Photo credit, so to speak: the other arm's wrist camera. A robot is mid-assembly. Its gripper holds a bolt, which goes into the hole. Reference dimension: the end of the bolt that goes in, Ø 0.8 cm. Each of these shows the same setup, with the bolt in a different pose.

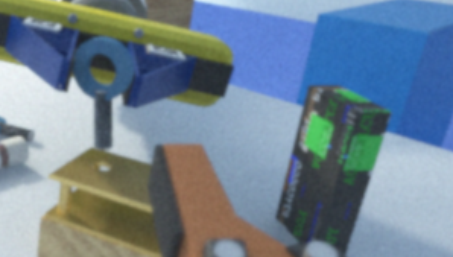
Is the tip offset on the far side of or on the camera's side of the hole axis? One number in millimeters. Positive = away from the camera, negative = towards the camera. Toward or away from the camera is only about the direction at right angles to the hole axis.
1
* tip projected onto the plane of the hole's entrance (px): x=101, y=164
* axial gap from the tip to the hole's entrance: 8 mm

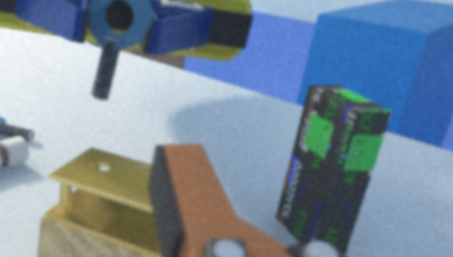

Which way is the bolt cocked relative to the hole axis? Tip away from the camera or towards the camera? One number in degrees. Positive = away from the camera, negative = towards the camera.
0

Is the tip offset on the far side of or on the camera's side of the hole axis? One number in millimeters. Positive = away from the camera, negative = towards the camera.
0
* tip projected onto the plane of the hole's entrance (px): x=90, y=164
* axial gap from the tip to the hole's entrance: 29 mm

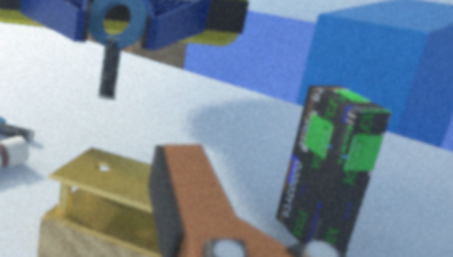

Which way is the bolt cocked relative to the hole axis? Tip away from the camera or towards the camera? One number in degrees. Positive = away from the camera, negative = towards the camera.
-20

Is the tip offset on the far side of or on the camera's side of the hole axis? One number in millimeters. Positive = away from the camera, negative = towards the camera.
3
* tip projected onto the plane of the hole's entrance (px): x=98, y=162
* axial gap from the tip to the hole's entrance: 28 mm

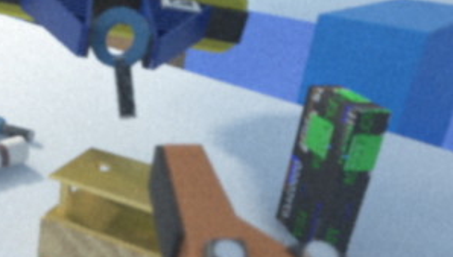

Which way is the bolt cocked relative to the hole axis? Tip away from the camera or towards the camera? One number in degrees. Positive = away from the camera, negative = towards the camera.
-23
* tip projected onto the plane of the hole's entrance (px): x=120, y=168
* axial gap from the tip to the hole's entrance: 22 mm

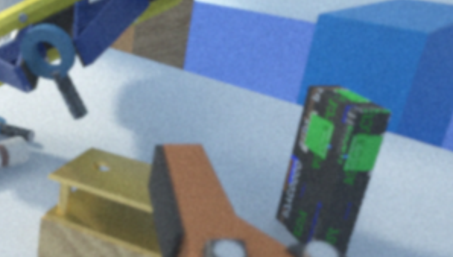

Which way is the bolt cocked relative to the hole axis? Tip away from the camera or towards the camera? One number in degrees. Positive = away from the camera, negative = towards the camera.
8

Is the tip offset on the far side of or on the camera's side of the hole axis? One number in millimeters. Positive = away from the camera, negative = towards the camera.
24
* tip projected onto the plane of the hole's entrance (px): x=77, y=142
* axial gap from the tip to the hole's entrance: 13 mm

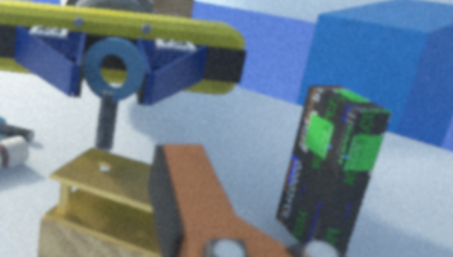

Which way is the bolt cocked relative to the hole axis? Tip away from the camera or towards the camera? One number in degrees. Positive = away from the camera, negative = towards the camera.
0

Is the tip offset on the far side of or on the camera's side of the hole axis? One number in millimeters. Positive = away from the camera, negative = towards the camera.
0
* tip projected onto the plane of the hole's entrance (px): x=101, y=165
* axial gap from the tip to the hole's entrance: 8 mm

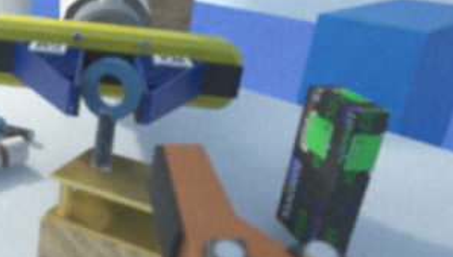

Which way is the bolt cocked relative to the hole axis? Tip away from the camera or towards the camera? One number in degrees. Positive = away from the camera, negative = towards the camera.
0

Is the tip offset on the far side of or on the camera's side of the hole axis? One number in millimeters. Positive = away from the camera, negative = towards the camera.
0
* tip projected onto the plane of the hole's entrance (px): x=101, y=166
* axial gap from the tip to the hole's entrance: 0 mm

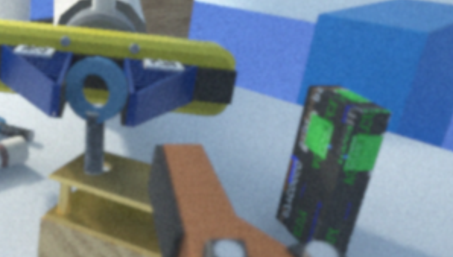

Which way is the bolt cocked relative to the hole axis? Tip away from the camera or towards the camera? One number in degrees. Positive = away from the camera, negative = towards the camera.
-3

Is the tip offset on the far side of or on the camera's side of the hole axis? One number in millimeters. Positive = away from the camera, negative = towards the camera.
-11
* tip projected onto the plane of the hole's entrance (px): x=93, y=176
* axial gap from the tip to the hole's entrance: 2 mm
